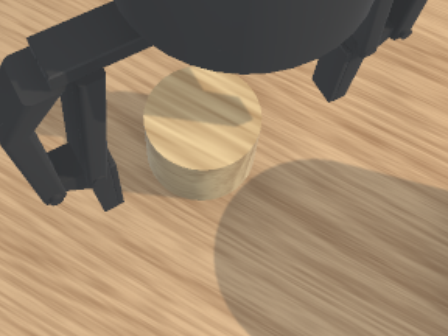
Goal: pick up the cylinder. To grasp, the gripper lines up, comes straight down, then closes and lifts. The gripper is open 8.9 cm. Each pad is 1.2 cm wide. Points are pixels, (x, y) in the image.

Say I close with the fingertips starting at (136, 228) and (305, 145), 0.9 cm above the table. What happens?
It slips out as the fingers close.
